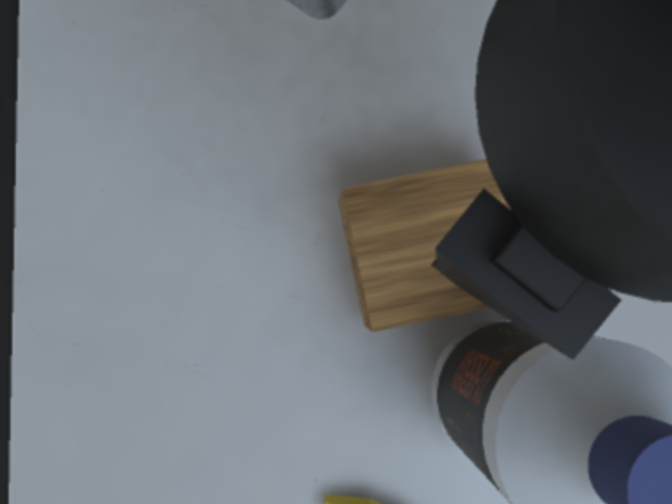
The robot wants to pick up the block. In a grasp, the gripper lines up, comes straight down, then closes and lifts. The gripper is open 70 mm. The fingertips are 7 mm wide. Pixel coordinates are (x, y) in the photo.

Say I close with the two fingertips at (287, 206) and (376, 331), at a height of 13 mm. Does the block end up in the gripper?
No.
